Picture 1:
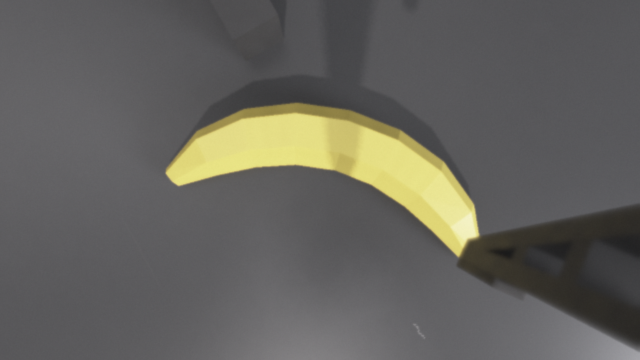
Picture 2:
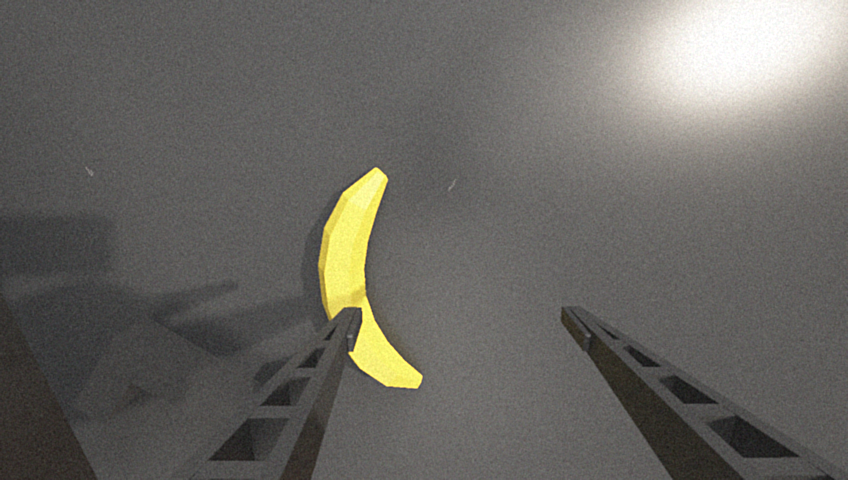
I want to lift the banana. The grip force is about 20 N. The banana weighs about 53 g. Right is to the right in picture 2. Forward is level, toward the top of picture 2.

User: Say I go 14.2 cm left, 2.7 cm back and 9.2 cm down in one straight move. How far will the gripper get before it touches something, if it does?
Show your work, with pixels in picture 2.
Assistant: Path of the gripper's tip: (462, 313) to (210, 286)
Height above the table: 10.2 cm to 1.0 cm
Nothing is in the way.
Answer: All the way
